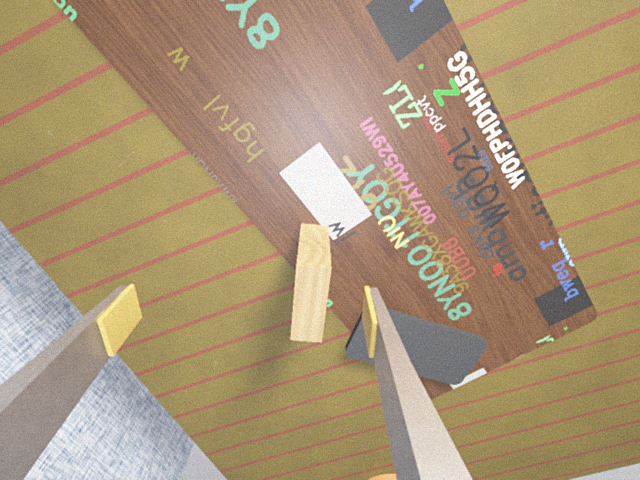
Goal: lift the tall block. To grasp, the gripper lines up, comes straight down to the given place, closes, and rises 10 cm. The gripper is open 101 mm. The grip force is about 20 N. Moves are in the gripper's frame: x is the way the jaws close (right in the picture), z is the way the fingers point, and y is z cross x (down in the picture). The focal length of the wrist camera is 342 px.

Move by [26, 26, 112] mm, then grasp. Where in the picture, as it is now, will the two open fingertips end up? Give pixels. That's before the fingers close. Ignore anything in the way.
[247, 245] and [377, 246]

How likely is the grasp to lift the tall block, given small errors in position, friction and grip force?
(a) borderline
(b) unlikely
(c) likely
c

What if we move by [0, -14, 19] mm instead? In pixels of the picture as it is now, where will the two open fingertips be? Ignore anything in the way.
[151, 254] and [360, 256]

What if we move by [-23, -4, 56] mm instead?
[143, 239] and [314, 240]

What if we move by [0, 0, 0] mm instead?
[138, 300] and [363, 301]

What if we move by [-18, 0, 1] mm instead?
[100, 299] and [324, 301]
